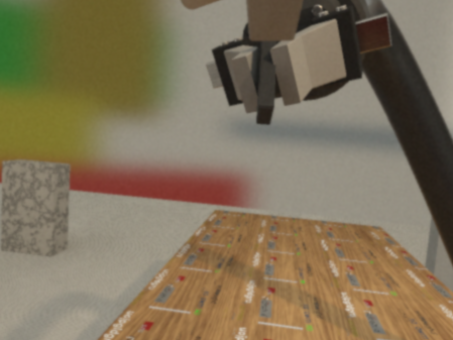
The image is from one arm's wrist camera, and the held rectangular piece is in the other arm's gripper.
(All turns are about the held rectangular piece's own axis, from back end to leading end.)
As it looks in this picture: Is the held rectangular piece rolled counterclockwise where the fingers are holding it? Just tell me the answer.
no
